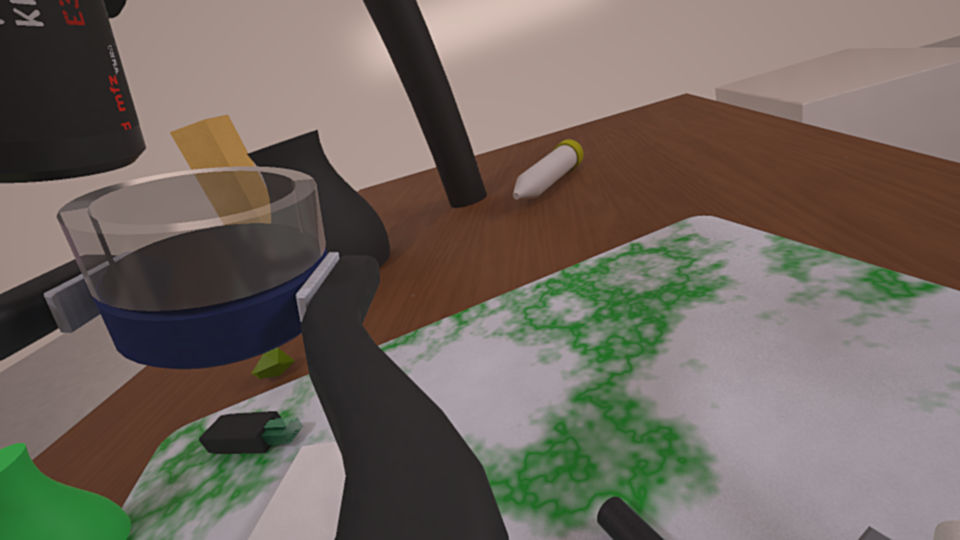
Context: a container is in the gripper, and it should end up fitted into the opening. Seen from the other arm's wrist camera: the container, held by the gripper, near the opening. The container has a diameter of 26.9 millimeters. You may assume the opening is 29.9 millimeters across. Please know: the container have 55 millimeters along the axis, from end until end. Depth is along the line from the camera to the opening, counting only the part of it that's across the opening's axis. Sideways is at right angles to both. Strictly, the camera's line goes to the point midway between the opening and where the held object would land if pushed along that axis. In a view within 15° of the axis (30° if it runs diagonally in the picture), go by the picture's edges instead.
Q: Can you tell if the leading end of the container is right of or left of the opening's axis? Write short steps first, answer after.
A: Leading end at (55, 164), opening at (201, 192)
Gap along the axis ≈ 3.3 mm
Pushed straight in, it lands at (63, 183)
Its miss has a component of 128.8 px left
Scale that way ≈ 7.16 px/mm
Offset = 128.8 / 7.16 = 18.0 mm
So: Left

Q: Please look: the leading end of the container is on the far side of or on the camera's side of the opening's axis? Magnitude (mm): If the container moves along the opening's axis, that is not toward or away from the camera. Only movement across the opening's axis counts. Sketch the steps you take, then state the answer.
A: Leading end at (55, 164), opening at (201, 192)
Gap along the axis ≈ 3.3 mm
Pushed straight in, it lands at (63, 183)
Its miss has a component of 28.9 px away from the camera
Scale that way ≈ 1.4 px/mm
Offset = 28.9 / 1.4 = 20.6 mm
So: 20.6 mm to the far side

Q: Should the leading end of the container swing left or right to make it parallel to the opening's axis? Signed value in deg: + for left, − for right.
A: -1

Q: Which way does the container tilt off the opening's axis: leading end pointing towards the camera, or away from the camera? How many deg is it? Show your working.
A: If it were straight, the container would be seen about 80° from end-on
It's seen about 78° from end-on
Its tail end leans 80 - 78 = 2° towards the camera, so its leading end points away from the camera
So: 2° away

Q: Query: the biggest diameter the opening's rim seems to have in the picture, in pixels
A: 210

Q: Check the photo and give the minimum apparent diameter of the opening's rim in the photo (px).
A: 47

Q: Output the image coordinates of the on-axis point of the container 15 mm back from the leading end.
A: (18, 70)

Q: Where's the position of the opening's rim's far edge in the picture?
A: (186, 174)

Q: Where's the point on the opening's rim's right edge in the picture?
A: (291, 178)

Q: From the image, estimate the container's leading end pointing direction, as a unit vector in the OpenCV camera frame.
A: [-0.05, 0.89, 0.45]

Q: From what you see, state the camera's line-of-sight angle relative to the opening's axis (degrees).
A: 75
